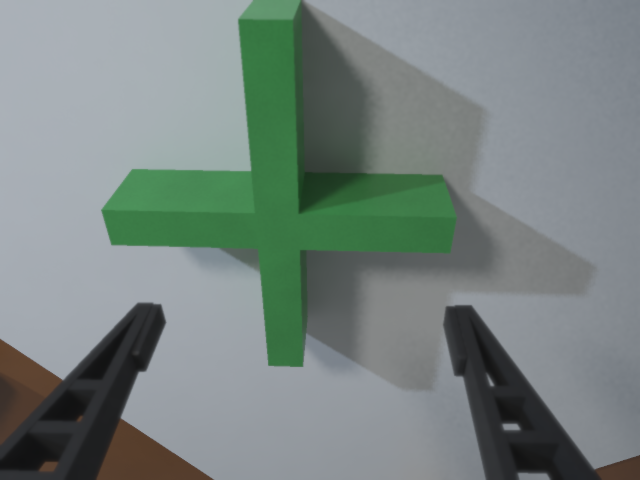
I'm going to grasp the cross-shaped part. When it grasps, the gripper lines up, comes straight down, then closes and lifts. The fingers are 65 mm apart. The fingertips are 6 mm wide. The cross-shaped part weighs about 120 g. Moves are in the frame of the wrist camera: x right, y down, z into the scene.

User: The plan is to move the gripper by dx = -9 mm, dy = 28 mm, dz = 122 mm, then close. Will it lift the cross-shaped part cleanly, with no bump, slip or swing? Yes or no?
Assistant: Yes

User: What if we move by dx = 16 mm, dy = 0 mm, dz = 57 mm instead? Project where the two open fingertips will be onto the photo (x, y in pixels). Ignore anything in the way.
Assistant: (260, 289) and (450, 290)

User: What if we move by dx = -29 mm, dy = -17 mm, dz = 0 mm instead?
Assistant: (42, 241) and (318, 241)

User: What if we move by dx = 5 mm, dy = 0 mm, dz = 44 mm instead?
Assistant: (223, 292) and (427, 294)
